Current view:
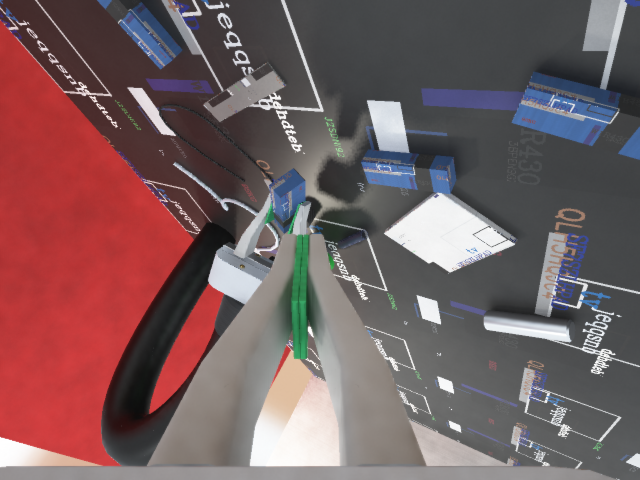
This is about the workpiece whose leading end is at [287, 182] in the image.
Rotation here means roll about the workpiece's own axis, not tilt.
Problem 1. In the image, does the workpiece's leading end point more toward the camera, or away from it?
toward

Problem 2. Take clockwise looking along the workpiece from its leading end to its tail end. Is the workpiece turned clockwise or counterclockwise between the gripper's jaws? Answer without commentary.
clockwise

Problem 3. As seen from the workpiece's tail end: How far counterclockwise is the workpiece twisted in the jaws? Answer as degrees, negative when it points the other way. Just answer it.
22
